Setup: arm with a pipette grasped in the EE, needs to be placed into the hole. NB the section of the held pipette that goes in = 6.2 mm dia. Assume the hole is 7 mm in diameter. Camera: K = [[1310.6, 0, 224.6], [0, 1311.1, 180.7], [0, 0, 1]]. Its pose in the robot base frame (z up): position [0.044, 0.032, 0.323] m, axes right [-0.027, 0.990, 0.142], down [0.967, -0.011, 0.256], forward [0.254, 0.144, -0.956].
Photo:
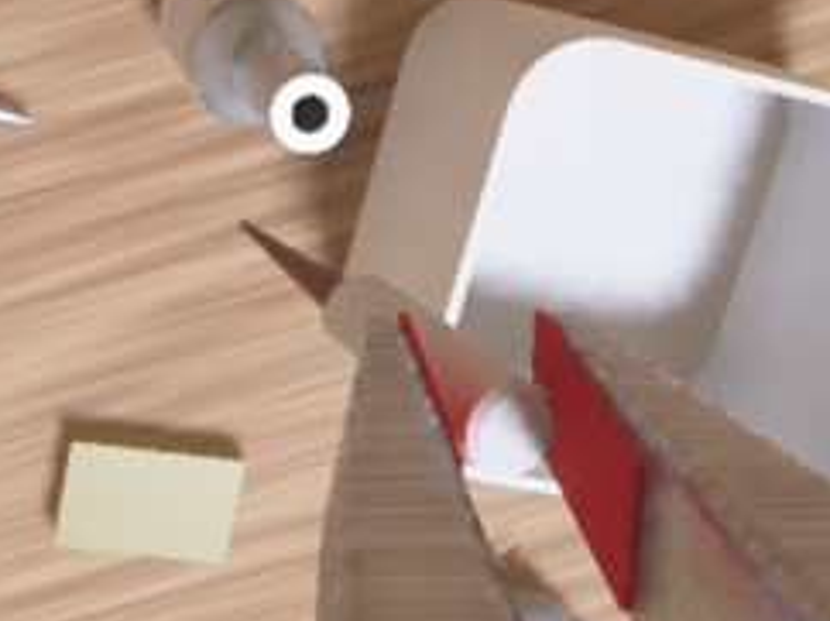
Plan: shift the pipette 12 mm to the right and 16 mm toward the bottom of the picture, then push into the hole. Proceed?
Not yet. That move goes the wrong way. Tilt the pipette's back end 11° to the left, pivoting on its tip. Move the pipette 12 mm to the right and 16 mm toward the top of the picture. Then push it straight in.
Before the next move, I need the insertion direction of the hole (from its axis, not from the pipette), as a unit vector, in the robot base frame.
[0.00, 0.00, -1.00]
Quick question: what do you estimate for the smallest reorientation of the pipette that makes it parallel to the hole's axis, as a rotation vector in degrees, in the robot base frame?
[11, 1, 0]
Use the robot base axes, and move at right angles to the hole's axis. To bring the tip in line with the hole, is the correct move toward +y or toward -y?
+y
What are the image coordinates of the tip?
(242, 223)
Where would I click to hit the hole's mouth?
(310, 114)
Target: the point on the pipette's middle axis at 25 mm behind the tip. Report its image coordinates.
(302, 269)
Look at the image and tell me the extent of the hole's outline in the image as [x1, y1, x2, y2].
[289, 93, 331, 135]
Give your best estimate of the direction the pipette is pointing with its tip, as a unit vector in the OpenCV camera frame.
[-0.33, -0.23, 0.91]
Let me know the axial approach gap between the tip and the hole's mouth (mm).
6
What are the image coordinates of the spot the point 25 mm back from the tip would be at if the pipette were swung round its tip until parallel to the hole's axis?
(269, 273)
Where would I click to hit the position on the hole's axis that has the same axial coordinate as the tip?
(317, 121)
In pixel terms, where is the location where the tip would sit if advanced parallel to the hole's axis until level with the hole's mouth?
(237, 213)
